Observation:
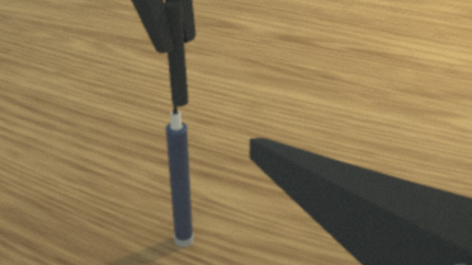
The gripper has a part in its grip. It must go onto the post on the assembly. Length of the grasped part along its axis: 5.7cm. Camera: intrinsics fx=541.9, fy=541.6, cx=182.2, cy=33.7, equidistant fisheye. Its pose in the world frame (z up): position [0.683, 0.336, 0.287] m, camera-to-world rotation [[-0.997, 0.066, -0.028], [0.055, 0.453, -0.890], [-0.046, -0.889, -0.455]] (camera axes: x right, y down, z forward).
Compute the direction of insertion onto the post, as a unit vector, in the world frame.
[0.00, 0.00, -1.00]
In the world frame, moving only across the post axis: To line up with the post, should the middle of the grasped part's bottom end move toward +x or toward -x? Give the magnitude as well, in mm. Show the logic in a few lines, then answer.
Move to the right ≈ -3.0 mm, along [-1.00, 0.01, 0.00]
Move away from the viewer ≈ -0.8 mm, along [-0.01, -1.00, 0.00]
x: -3.0 × -1.0 + -0.8 × -0.01 = 3.0 mm
Answer: +x, 3.0 mm
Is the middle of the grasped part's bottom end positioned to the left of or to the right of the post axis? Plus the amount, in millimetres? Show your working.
Bottom at [180, 102], post at [174, 104]
Gap along the axis ≈ 0.3 mm
Pushed straight on, it lands at [180, 102]
Its miss has a component of 5.5 px to the right
Scale that way ≈ 1.87 px/mm
Offset = 5.5 / 1.87 = 2.9 mm
Answer: right, 2.9 mm
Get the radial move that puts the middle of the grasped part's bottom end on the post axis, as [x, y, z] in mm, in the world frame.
[3.0, 0.8, 0.0]
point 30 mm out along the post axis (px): [171, 55]
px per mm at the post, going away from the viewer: 1.1
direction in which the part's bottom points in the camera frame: [0.07, 0.90, 0.43]
